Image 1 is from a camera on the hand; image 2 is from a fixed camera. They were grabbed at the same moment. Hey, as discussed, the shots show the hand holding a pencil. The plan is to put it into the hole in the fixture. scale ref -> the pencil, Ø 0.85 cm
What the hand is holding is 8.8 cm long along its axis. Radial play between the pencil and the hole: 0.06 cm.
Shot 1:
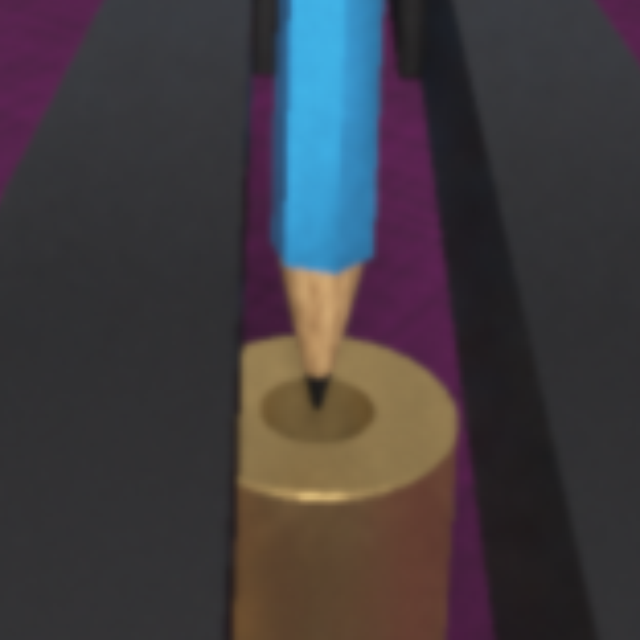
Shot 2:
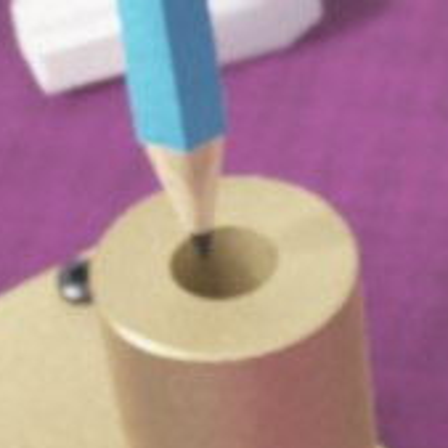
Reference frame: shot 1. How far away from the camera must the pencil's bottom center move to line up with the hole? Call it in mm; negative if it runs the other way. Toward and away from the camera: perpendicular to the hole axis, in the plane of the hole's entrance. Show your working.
Shot 1: bottom at [317, 406], hole at [317, 409]
Shot 2: bottom at [204, 255], hole at [223, 262]
Let g be the gap along the axis, d the offset away from shot 1's camera, and s the offset to the right in shot 1
s ≈ 0.0 mm
In shot 1 it looks 0.2 mm out along the axis: 0.83 g + 0.56 d = 0.2
In shot 2 it looks -1.6 mm across the axis (right is positive): 0.98 d + 0.2 s = -1.6
Solving: g = 1.3 mm, d = -1.6 mm
Answer: +1.6
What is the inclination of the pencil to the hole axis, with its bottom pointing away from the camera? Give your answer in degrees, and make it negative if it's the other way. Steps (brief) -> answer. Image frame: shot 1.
Bottom at [317, 406]
30 mm back along its center line: [326, 79]
If it were straight, that would be at [326, 79]
The difference has a component of 0.0 px toward the camera
At about 5.45 px/mm, that's 0.0 / 5.45 = 0.0 mm
Its tail end leans asin(0.0 / 30) = 0° that way
Answer: 0
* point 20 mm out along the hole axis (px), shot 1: [323, 198]
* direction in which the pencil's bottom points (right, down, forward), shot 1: [-0.02, 0.94, 0.34]
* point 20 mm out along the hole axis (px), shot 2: [195, 81]
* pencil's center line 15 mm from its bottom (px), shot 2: [182, 120]
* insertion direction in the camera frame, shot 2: [0.00, 0.63, 0.77]
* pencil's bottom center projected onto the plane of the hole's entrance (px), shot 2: [206, 267]
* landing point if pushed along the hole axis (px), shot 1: [316, 420]
